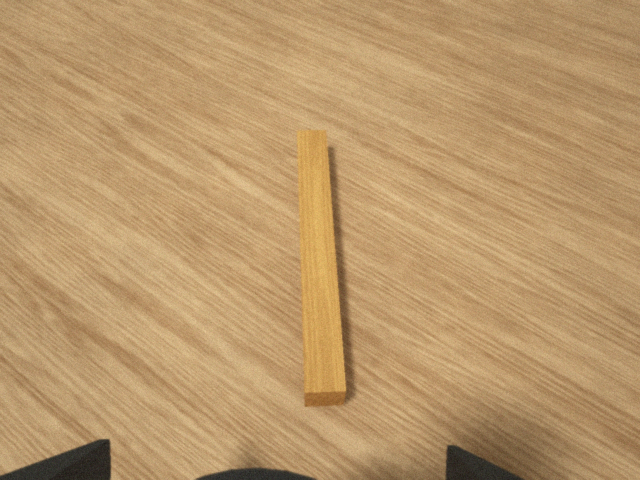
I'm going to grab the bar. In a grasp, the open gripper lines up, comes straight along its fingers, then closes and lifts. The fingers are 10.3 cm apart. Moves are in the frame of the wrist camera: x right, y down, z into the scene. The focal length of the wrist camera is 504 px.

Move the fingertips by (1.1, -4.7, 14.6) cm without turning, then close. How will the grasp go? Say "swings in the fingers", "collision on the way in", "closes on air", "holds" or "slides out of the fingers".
holds
